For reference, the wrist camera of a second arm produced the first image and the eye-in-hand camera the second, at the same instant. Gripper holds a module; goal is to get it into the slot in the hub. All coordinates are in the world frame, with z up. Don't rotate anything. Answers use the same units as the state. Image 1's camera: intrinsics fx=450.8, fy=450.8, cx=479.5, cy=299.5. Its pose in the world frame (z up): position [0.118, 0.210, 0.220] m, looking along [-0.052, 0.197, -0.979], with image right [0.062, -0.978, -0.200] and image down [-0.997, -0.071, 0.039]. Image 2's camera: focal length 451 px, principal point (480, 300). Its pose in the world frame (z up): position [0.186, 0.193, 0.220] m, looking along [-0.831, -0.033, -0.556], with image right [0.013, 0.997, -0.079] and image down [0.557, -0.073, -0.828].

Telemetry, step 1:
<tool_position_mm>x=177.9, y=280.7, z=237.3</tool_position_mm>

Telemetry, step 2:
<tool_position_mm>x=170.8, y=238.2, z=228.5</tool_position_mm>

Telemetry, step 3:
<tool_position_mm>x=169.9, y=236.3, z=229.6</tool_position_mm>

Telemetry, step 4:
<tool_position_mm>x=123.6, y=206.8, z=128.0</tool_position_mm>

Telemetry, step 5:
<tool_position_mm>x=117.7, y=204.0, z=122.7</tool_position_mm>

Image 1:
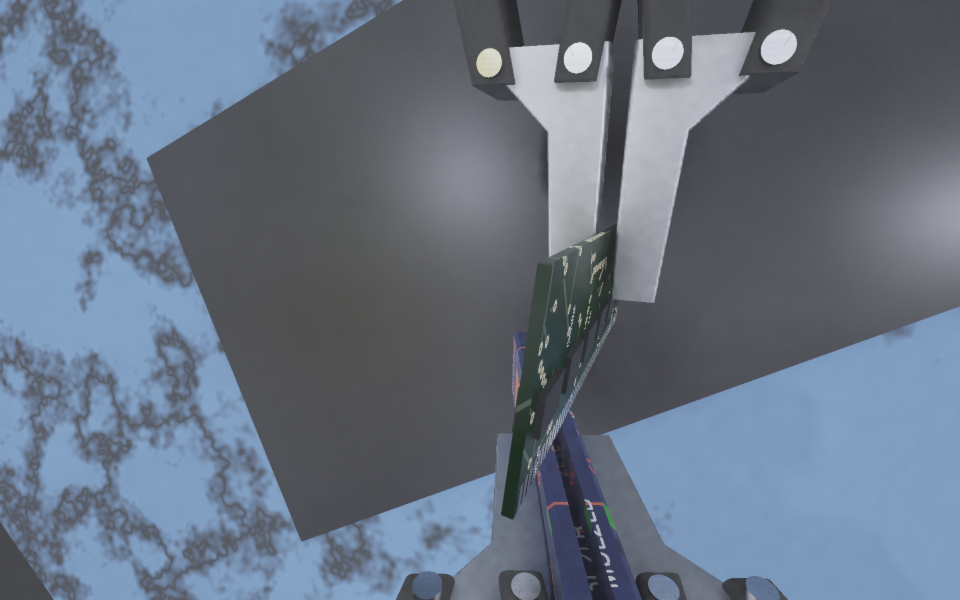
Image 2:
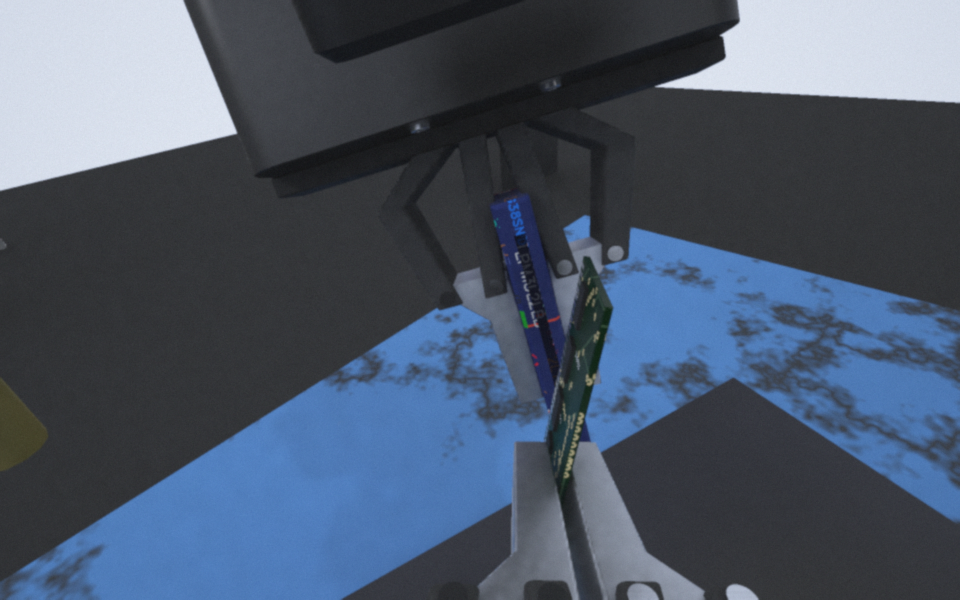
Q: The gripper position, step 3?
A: x=169.9, y=236.3, z=229.6

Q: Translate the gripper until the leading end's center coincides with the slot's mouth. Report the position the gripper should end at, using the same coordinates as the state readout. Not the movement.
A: x=103.8, y=208.6, z=121.8
